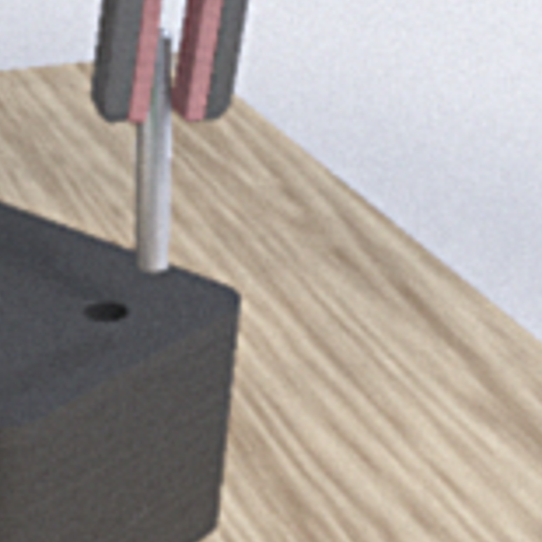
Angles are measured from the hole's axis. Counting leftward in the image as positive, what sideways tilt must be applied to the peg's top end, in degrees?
-2.5°
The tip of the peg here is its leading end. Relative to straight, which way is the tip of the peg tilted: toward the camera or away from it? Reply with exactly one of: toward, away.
toward
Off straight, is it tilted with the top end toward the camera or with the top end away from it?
Top away
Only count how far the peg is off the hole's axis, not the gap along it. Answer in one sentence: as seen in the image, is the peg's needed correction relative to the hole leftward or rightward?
Its needed correction is leftward.
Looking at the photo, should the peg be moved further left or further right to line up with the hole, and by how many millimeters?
Further left, 5.4 mm
